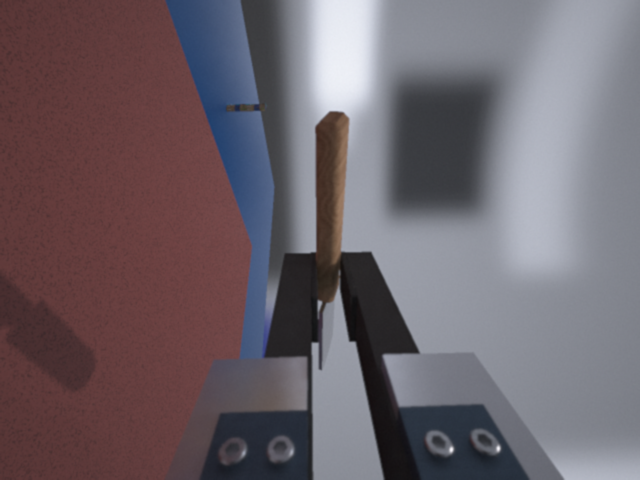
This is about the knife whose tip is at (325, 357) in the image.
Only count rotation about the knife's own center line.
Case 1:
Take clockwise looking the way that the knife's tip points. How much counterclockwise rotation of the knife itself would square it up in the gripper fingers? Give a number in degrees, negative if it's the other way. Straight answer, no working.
+19
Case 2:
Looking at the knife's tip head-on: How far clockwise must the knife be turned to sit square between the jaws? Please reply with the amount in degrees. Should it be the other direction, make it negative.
+19
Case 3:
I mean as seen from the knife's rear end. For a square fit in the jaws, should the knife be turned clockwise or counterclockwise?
counterclockwise
